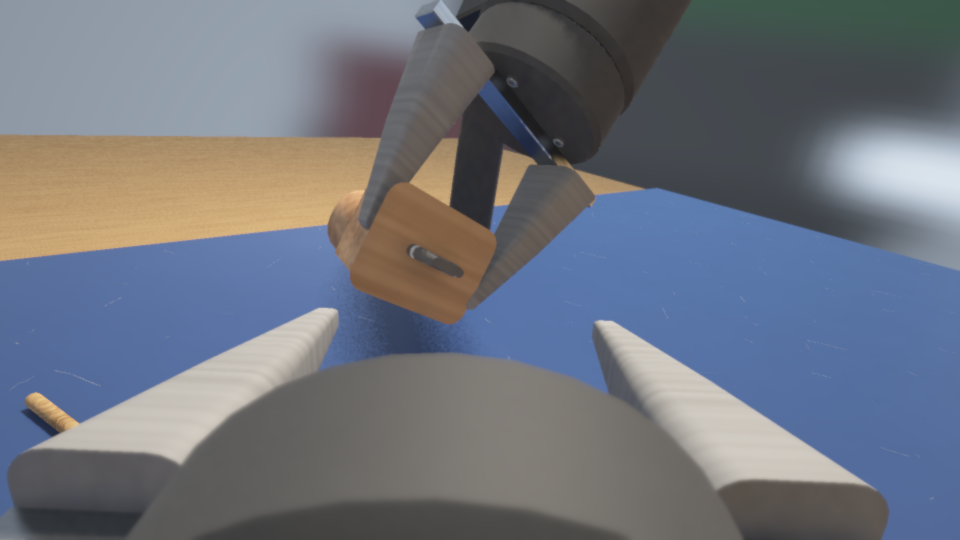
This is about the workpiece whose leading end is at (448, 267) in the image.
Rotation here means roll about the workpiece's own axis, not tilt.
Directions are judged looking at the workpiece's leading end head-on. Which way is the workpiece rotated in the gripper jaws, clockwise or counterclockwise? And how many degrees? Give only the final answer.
counterclockwise, 12.2°
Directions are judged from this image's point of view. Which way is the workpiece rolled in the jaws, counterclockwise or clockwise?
counterclockwise
